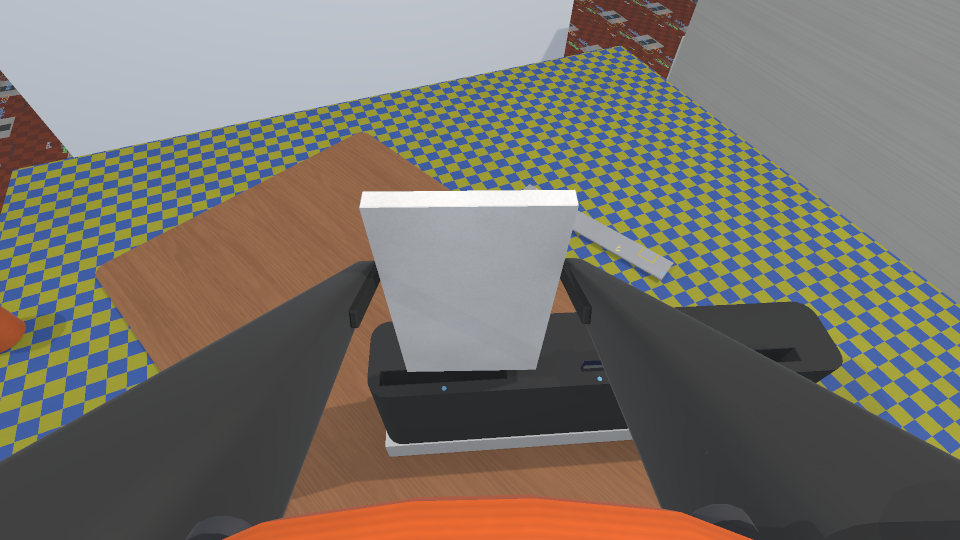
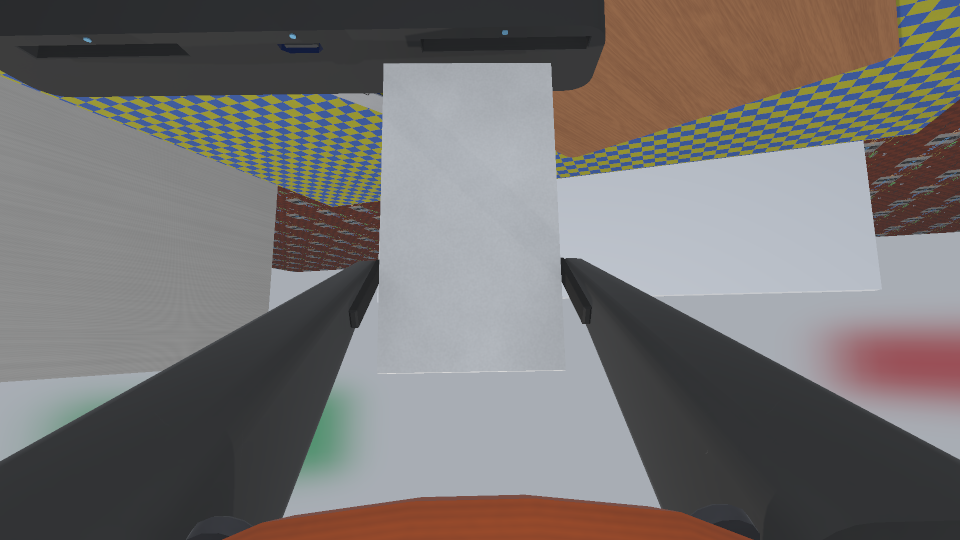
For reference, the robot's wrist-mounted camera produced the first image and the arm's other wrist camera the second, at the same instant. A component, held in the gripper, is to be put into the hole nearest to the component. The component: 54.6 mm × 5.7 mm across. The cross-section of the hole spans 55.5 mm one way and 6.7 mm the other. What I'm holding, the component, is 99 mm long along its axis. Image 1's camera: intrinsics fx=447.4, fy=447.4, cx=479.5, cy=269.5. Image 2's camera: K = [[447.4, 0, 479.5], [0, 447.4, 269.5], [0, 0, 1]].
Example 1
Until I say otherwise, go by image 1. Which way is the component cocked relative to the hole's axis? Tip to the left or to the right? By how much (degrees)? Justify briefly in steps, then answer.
Tip at (471, 364)
50 mm back along its center line: (470, 301)
If it were straight, that would be at (473, 298)
The difference has a component of 3.2 px to the left
At about 2.94 px/mm, that's 3.2 / 2.94 = 1.1 mm
Its back end leans asin(1.1 / 50) = 1° that way, so its tip points to the right
Final answer: 1° right
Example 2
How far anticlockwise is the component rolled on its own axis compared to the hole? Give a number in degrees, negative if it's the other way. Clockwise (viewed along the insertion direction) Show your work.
Across its tip, its midline runs from (407, 365) to (535, 363)
Matched to the hole, that would run from (407, 368) to (534, 360)
So it's rolled about 3° clockwise
Final answer: -3
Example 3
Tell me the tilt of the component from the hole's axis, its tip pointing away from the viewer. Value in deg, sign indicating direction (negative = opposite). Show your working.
If it were straight, the component would be seen about 26° from end-on
It's seen about 25° from end-on
Its back end leans 26 - 25 = 1° toward the viewer, so its tip points away from the viewer
Final answer: 1
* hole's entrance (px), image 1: (443, 374)
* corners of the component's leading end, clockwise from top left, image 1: (408, 359), (534, 357), (535, 369), (407, 372)
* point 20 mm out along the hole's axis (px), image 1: (442, 353)
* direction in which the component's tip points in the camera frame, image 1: [-0.01, 0.60, 0.80]
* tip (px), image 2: (467, 68)
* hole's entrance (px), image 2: (504, 44)
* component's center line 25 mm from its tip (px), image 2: (468, 138)
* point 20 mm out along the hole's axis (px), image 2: (504, 100)
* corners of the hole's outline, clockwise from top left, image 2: (420, 39), (590, 36), (586, 49), (423, 52)
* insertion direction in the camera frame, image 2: [0.01, -0.99, 0.14]
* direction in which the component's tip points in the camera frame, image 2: [-0.02, -0.99, 0.17]
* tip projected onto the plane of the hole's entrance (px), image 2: (467, 45)
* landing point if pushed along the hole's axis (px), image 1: (471, 372)
